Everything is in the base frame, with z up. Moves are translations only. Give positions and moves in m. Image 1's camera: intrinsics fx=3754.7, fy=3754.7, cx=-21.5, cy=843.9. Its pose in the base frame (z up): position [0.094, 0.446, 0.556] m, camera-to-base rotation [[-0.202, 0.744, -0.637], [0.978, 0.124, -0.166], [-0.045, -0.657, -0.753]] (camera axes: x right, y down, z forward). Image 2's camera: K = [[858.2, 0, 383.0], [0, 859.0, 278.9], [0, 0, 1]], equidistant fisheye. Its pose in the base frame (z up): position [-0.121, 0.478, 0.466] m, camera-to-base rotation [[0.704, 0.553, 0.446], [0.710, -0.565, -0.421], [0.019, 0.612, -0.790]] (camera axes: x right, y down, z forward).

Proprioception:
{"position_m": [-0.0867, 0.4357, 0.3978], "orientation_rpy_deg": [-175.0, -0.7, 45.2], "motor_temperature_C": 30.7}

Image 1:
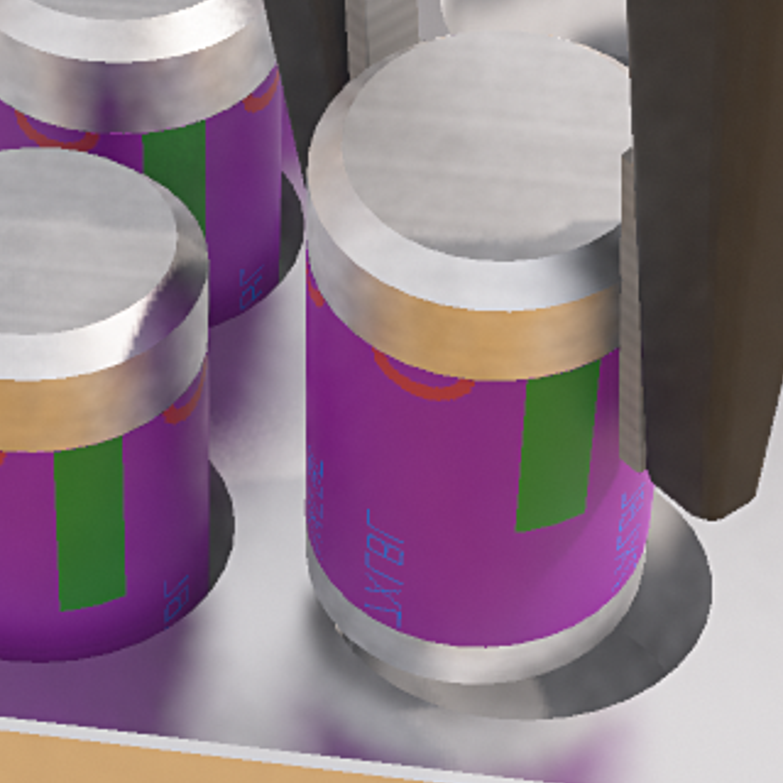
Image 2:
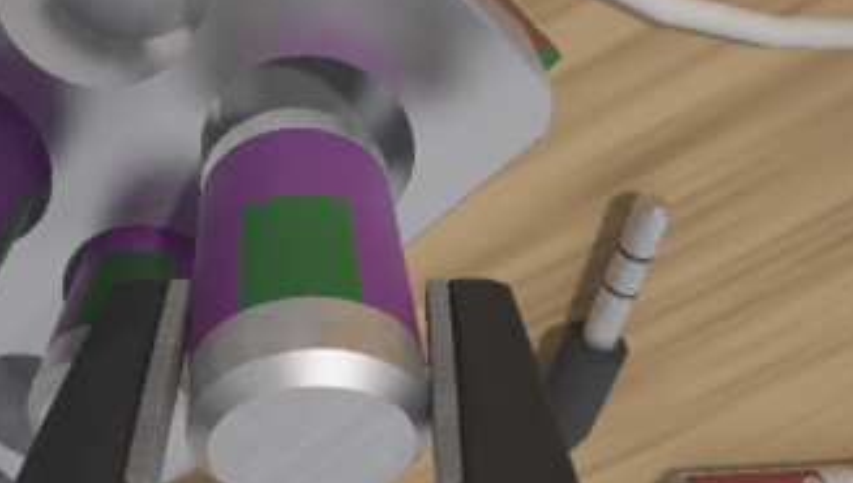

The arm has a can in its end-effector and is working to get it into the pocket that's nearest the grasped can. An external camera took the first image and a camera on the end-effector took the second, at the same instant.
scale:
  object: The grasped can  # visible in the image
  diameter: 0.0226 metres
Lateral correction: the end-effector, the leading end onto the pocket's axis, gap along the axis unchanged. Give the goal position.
[-0.0874, 0.4386, 0.3978]
